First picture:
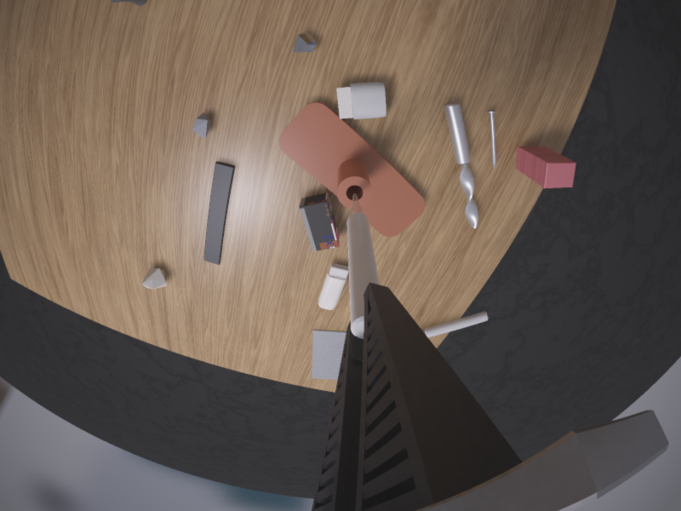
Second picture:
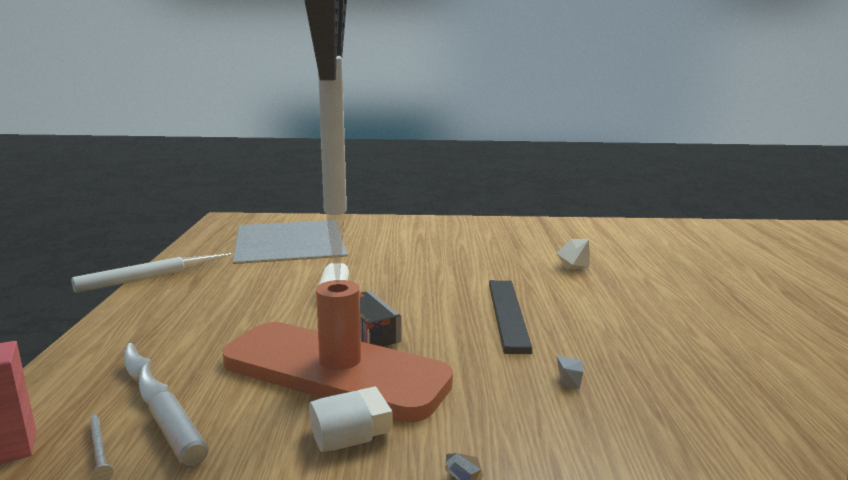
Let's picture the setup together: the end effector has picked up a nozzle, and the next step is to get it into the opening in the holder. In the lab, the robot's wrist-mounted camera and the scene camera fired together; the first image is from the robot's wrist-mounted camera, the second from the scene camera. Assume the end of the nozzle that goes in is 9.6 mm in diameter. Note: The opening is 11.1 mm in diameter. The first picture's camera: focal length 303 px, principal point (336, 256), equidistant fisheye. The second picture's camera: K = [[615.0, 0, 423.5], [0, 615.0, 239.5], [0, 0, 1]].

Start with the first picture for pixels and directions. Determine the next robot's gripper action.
It's lined up and straight, so slide it straight in.
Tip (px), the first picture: (354, 194)
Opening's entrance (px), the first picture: (354, 193)
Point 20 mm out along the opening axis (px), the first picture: (355, 205)
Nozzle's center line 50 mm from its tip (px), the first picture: (358, 232)
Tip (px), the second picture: (337, 282)
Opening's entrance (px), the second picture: (337, 288)
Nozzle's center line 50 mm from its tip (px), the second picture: (334, 190)
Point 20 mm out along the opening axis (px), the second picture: (336, 252)
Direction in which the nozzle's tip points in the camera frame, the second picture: [-0.01, 0.95, 0.32]
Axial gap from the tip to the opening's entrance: 3.2 mm
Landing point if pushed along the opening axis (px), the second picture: (338, 288)
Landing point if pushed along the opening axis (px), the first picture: (354, 192)
